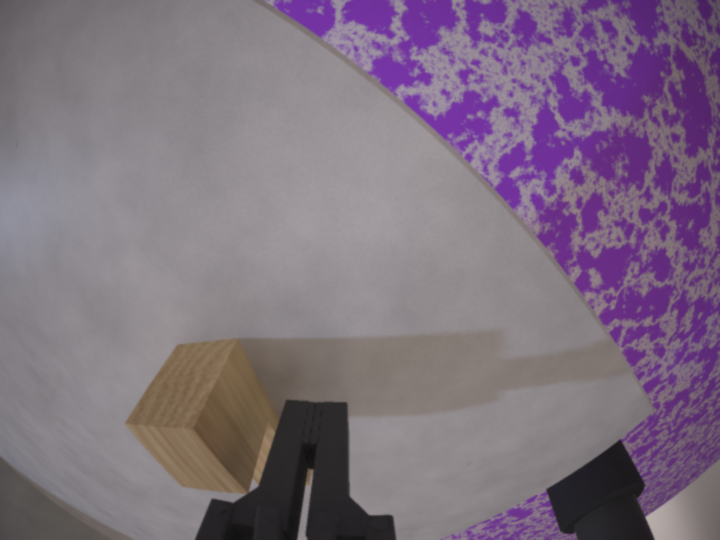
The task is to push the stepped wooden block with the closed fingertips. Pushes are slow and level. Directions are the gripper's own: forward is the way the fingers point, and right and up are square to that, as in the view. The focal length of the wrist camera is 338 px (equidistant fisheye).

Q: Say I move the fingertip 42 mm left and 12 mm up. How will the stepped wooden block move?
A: It slides, and turns counterclockwise by about 30° (seen from above).

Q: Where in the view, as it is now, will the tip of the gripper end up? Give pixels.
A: [210, 387]

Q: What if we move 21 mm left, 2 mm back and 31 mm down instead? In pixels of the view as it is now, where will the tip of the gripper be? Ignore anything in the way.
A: [279, 459]

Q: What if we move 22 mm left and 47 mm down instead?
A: [283, 471]

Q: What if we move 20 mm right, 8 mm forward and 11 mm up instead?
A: [369, 384]
